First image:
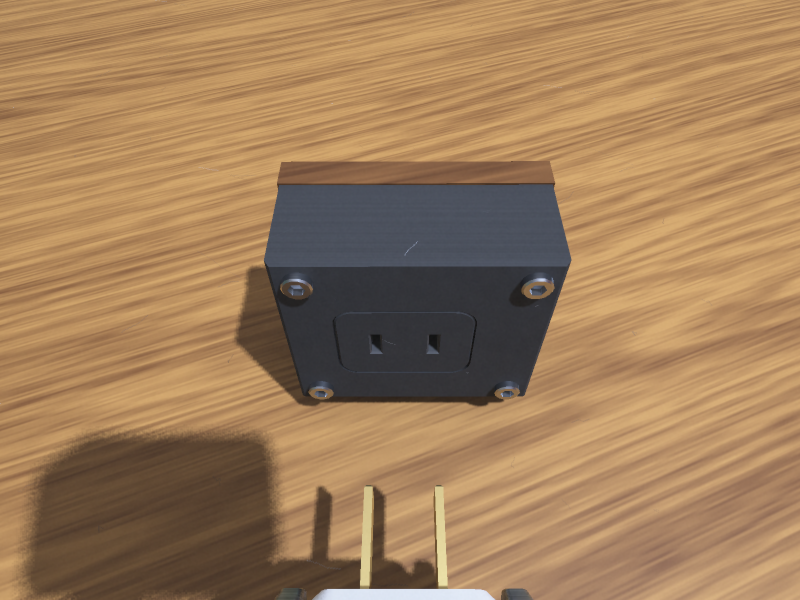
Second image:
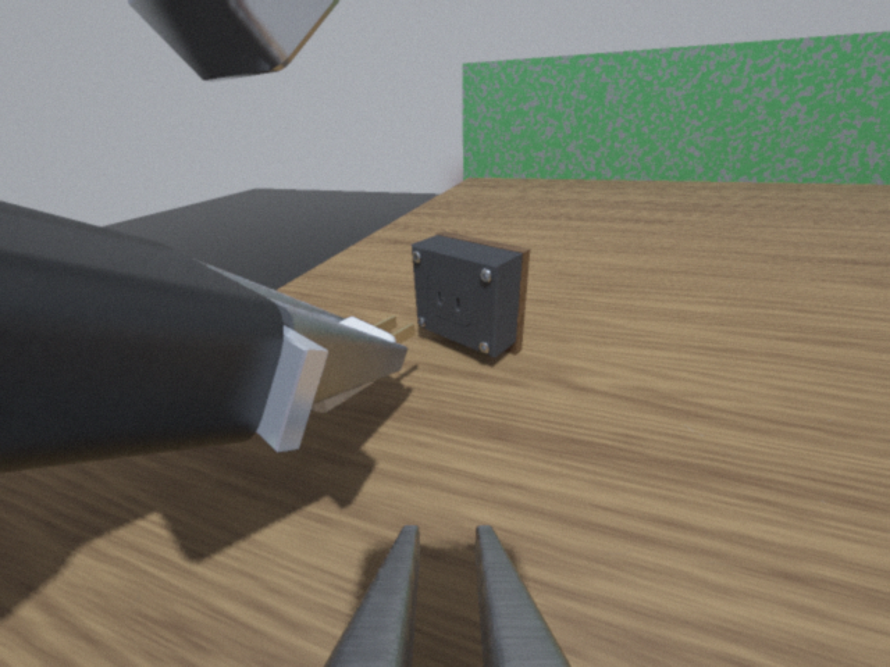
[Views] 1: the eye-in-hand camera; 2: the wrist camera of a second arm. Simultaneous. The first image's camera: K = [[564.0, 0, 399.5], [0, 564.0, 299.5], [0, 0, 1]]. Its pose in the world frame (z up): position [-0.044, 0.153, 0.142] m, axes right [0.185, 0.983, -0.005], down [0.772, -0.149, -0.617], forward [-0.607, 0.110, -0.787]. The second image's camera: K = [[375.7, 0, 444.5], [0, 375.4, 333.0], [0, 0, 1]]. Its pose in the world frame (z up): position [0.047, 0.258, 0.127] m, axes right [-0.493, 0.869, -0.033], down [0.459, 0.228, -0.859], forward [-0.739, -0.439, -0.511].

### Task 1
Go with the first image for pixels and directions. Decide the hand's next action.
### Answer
It's lined up and straight, so push it straight in.
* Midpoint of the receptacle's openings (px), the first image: (404, 344)
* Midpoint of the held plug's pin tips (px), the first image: (403, 490)
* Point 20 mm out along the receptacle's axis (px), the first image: (404, 428)
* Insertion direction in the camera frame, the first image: [0.00, -0.79, 0.62]
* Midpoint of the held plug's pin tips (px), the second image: (404, 324)
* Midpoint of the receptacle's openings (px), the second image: (448, 301)
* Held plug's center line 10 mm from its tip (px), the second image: (389, 333)
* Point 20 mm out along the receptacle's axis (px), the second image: (422, 315)
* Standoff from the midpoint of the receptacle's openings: 32 mm
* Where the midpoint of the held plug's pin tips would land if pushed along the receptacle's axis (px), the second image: (447, 301)
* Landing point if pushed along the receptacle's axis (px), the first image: (403, 344)

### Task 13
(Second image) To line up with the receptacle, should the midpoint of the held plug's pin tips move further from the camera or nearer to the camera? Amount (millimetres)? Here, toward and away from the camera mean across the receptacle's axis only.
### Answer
0 mm
